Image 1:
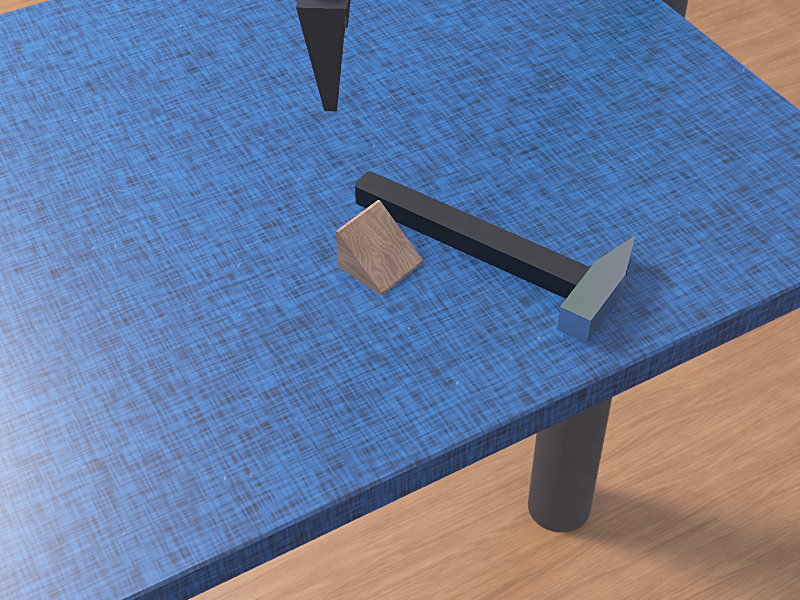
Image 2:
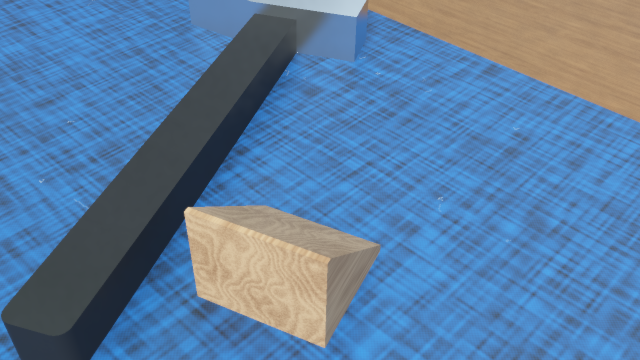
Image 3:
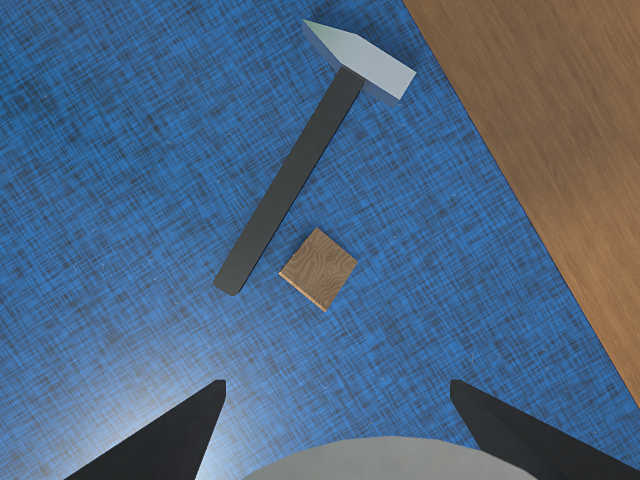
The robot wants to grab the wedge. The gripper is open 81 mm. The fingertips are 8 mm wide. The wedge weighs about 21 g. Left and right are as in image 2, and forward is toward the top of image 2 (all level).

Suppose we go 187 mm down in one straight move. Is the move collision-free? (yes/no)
no
